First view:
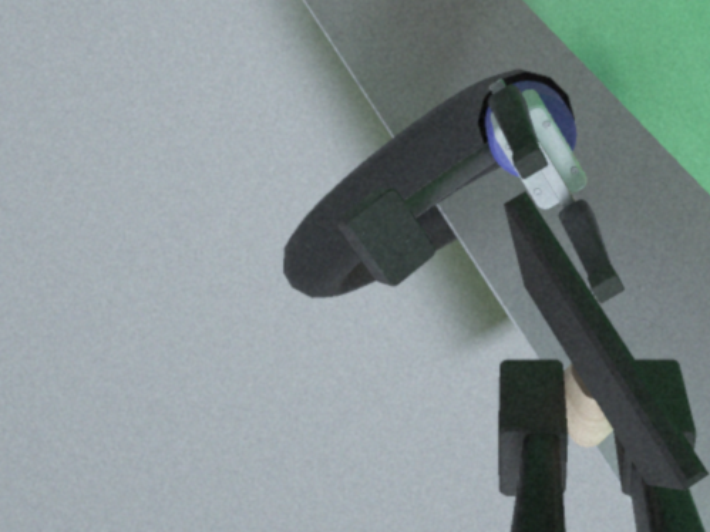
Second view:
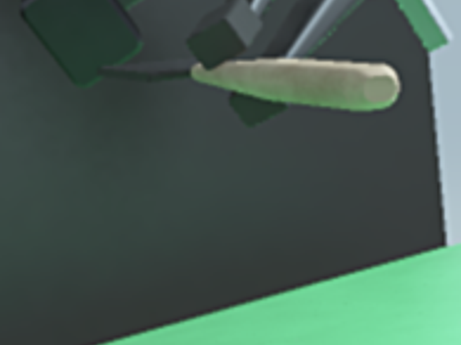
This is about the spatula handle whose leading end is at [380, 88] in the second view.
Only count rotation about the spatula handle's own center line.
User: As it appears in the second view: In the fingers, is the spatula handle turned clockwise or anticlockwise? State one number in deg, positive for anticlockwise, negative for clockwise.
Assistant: -31.2

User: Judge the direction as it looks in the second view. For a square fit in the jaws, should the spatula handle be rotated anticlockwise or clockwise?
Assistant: anticlockwise

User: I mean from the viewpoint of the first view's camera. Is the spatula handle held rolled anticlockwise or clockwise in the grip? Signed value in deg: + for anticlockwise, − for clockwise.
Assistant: +31.2

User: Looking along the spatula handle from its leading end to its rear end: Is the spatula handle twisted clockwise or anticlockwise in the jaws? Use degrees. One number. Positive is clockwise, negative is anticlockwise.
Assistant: +31.2
